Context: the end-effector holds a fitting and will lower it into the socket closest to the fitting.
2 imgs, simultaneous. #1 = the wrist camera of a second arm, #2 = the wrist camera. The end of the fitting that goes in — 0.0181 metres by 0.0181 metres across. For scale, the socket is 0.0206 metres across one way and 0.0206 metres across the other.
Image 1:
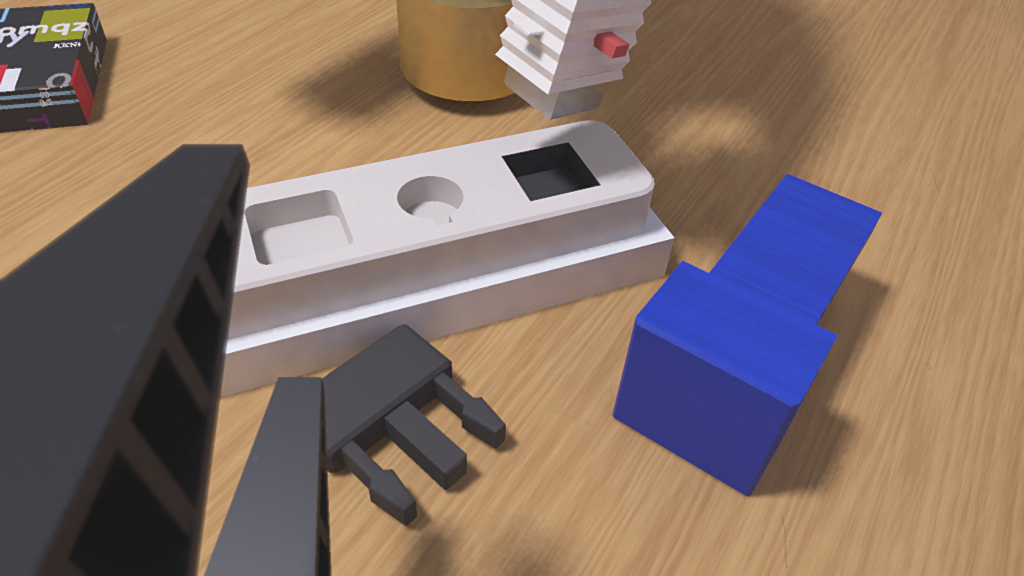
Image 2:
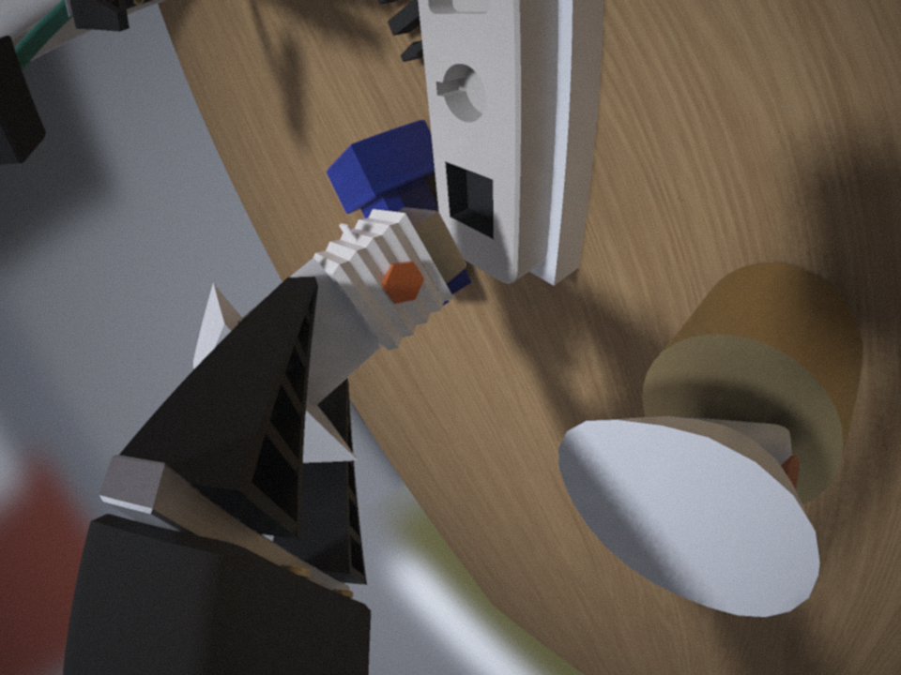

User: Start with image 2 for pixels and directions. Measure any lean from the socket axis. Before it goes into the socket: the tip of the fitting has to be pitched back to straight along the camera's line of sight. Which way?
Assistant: Away from the lens
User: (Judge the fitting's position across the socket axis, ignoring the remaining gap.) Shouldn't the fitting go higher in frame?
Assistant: Yes
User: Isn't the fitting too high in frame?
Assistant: No
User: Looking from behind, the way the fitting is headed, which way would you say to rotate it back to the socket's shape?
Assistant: Clockwise.
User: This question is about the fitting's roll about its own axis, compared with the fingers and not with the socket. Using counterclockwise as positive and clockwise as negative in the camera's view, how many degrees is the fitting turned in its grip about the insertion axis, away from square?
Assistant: +24°
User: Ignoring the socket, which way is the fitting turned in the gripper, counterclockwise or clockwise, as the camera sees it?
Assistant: It's turned counterclockwise in the gripper.
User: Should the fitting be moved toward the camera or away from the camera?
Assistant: away from the camera
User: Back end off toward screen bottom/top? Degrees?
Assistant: Toward screen bottom, 10°
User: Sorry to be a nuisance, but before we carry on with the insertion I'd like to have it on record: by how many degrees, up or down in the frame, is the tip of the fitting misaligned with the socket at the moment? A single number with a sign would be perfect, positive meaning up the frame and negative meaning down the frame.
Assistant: +10°
